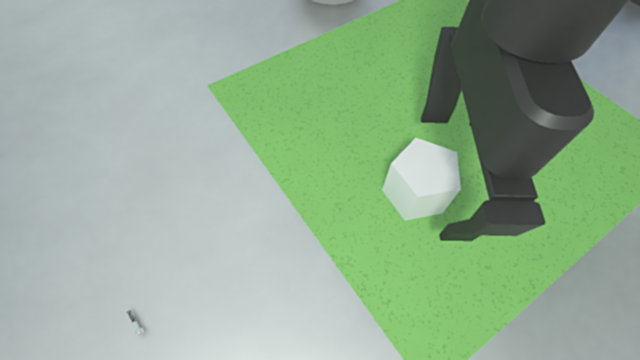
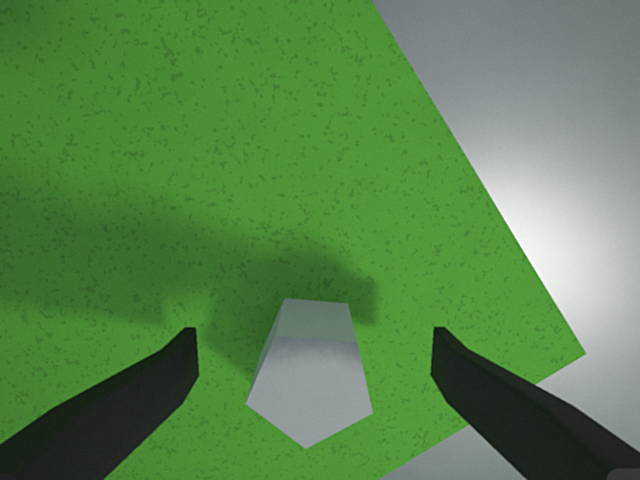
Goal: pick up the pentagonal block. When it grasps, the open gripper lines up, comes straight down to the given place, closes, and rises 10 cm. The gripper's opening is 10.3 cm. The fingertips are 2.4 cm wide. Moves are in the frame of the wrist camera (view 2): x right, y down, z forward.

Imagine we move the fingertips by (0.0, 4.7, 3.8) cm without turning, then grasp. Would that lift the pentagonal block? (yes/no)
no

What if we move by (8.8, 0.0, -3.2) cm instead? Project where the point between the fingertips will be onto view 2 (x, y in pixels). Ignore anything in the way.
(565, 381)

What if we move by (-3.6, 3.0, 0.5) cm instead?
(235, 414)

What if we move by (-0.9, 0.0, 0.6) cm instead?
(295, 347)

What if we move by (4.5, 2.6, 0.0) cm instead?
(416, 411)
